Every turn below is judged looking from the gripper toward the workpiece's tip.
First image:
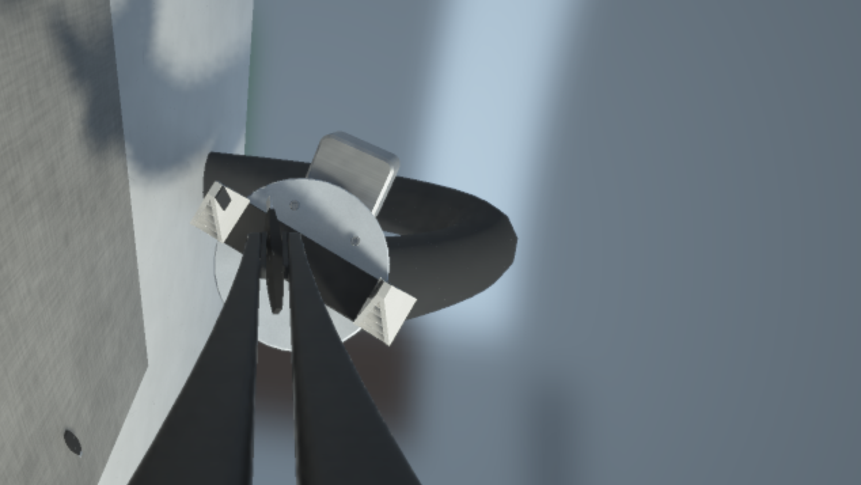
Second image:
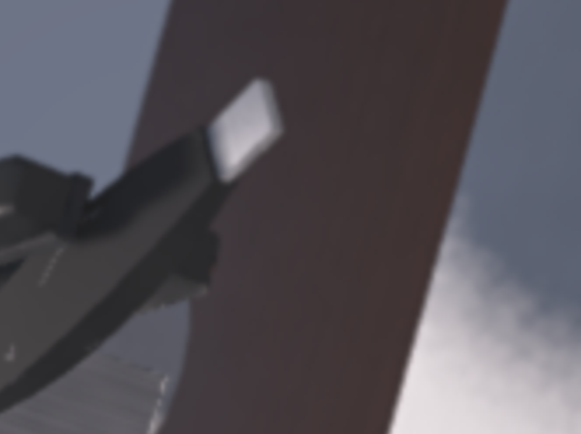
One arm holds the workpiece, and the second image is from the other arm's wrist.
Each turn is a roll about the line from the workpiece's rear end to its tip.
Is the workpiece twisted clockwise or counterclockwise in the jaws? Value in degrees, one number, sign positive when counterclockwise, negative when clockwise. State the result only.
-18
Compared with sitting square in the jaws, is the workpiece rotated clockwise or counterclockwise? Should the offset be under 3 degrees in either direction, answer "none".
Clockwise
